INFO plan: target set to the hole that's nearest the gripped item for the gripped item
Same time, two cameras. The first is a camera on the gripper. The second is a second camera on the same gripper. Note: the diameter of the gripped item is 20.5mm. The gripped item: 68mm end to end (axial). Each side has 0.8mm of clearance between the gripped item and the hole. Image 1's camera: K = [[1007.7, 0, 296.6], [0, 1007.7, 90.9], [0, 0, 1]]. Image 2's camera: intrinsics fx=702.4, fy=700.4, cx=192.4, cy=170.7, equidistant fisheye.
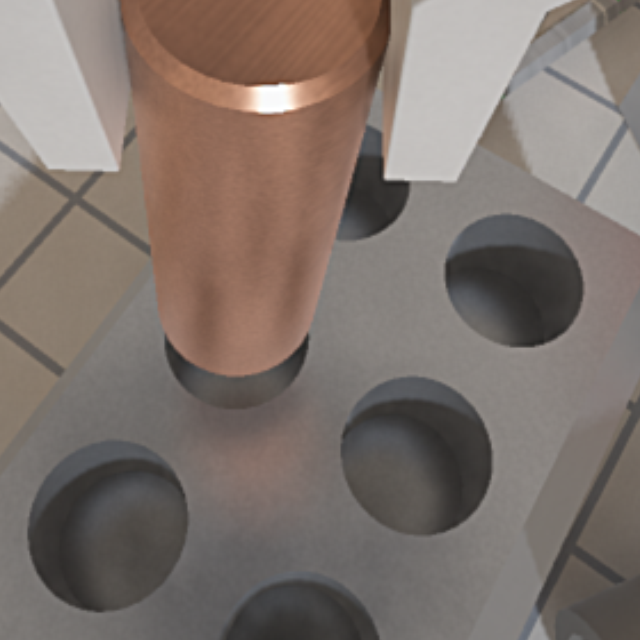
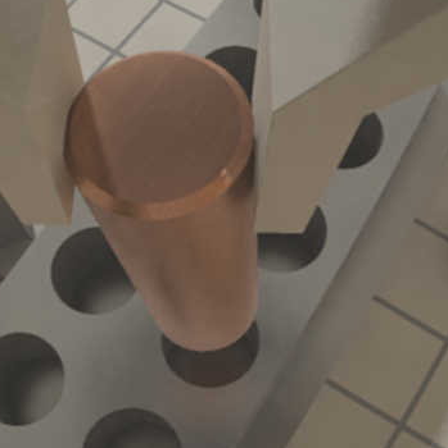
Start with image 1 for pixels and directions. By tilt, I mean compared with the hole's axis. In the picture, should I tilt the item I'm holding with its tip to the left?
No

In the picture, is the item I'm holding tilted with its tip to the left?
Yes

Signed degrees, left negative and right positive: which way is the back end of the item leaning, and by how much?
+3°

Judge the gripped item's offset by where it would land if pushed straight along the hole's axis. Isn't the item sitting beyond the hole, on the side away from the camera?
No
